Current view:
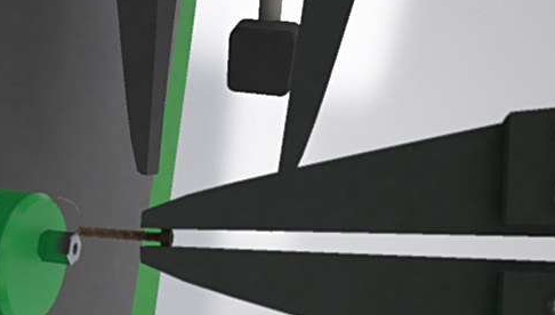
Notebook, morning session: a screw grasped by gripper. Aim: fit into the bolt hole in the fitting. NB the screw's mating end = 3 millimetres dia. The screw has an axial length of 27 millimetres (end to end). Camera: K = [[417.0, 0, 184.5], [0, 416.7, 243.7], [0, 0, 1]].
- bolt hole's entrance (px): [75, 248]
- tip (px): [78, 231]
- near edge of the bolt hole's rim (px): [72, 248]
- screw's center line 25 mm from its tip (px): [166, 237]
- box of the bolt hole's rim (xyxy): [72, 242, 77, 255]
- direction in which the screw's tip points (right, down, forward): [-0.98, -0.08, 0.20]
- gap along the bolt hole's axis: 2 mm
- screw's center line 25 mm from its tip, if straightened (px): [167, 241]
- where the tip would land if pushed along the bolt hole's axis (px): [73, 230]
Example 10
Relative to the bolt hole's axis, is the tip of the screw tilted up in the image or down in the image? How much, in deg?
down, 2°
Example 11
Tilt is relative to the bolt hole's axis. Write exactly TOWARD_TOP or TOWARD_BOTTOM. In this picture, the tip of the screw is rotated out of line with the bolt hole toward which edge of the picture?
TOWARD_BOTTOM
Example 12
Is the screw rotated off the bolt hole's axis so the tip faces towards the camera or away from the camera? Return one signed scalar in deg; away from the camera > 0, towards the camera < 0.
4
